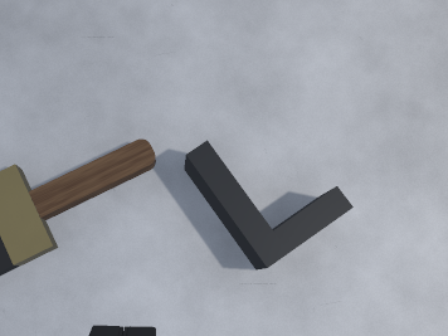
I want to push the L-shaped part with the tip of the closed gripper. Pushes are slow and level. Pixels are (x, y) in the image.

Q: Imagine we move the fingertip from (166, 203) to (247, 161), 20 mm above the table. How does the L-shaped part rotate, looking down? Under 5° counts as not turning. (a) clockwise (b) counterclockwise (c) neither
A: a

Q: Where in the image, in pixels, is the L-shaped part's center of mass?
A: (258, 213)
